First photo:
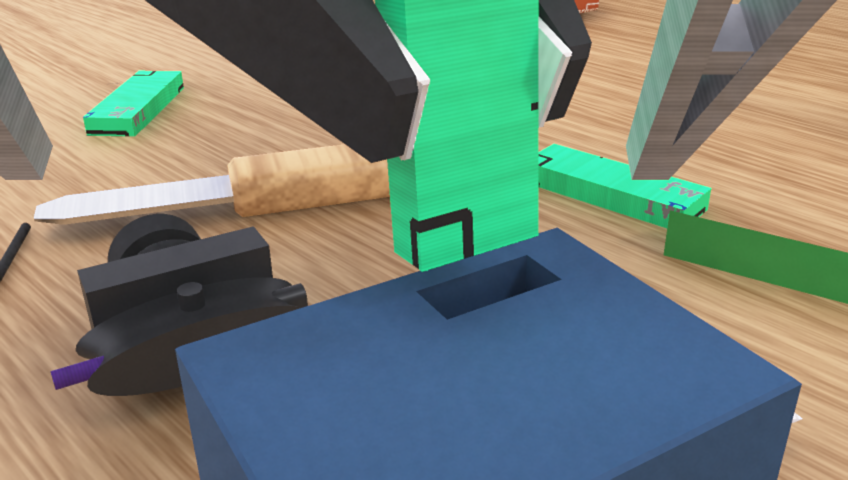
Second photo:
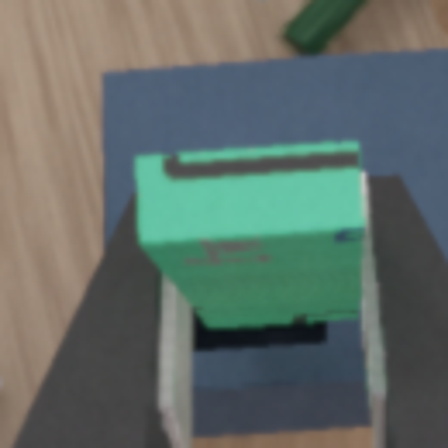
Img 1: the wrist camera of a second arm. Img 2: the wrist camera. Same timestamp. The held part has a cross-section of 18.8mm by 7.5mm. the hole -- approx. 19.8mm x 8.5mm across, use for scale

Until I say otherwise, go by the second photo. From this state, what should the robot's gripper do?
Swing the held part's tail end 6° up in the image, pivoting on its bottom. Move the held part 4 mm left and 1 mm down in the image. Then guide it straight in.
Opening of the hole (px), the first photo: (489, 285)
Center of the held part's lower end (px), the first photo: (467, 244)
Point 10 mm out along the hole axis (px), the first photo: (491, 224)
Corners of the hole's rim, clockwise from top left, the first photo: (415, 291), (527, 254), (561, 279), (447, 319)
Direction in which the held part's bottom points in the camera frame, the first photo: [0.06, 0.91, 0.41]
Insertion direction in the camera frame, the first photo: [0.01, 0.87, 0.48]
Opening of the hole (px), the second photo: (252, 317)
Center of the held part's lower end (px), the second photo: (281, 294)
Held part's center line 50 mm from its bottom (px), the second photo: (254, 207)
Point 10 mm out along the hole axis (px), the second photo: (246, 298)
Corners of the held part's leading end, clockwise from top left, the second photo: (207, 270), (353, 260), (357, 318), (210, 328)
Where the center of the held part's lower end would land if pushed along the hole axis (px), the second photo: (284, 310)
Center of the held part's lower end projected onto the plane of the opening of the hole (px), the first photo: (466, 296)
